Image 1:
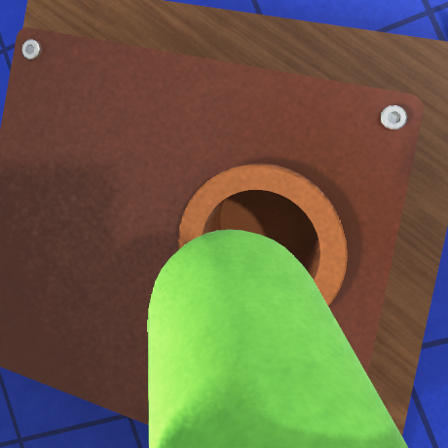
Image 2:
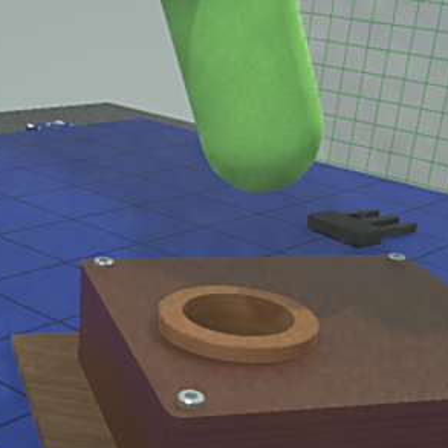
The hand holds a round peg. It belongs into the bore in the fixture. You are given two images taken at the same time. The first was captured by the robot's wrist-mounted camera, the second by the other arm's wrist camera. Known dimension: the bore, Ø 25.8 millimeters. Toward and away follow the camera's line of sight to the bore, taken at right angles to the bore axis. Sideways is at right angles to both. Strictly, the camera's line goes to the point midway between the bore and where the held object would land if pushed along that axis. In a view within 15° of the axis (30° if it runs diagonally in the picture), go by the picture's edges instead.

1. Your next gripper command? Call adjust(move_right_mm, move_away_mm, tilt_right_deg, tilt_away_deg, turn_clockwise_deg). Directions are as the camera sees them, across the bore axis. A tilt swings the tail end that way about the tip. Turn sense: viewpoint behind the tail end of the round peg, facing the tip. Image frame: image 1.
adjust(4.3, 2.0, -21, -6, 0)
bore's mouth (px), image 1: (258, 248)
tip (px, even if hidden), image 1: (222, 272)
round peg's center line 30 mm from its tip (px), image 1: (261, 418)
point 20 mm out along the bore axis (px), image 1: (248, 277)
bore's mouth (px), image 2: (238, 313)
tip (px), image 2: (276, 188)
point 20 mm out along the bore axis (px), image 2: (249, 227)
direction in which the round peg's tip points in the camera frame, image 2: [0.29, 0.87, 0.40]
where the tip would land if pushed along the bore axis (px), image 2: (258, 317)
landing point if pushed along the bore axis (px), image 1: (244, 231)
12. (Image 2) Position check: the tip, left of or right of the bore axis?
right
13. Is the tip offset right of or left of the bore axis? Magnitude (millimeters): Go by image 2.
right, 4.7 mm
